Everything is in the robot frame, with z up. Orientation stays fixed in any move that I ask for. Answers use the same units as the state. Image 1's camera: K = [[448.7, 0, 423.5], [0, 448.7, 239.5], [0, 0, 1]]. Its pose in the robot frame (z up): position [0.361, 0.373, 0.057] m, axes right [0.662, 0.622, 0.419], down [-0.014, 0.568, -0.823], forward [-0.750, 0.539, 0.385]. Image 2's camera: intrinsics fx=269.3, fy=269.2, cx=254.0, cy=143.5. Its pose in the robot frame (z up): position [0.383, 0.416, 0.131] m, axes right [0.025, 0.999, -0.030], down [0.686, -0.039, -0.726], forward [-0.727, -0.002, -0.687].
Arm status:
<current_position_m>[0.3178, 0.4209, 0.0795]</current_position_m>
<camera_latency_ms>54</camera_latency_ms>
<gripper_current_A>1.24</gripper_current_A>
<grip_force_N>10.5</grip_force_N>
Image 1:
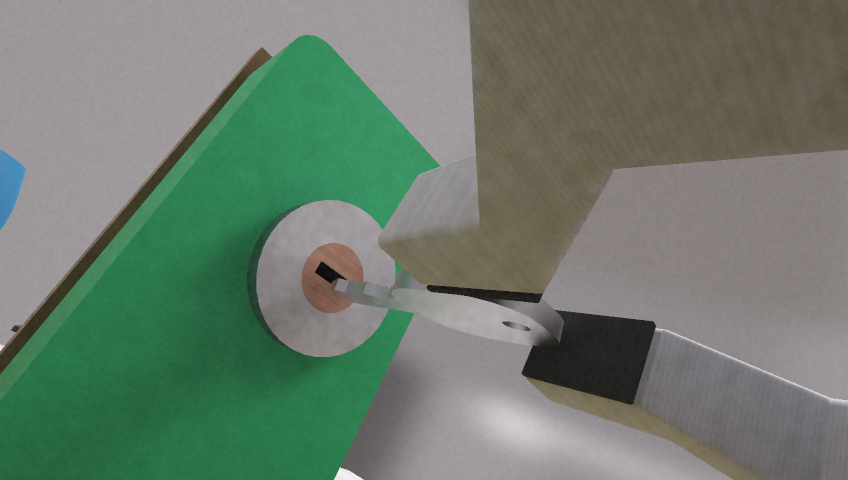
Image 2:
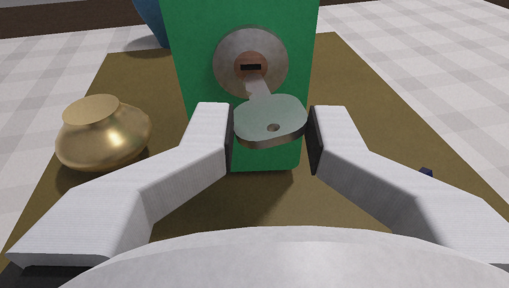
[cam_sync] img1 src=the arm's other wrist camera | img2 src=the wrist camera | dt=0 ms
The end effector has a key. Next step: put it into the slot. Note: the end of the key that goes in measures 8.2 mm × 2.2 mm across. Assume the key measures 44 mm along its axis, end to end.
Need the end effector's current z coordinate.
0.0795

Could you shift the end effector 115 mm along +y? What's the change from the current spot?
[0.0000, 0.1150, 0.0000]

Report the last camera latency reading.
54 ms
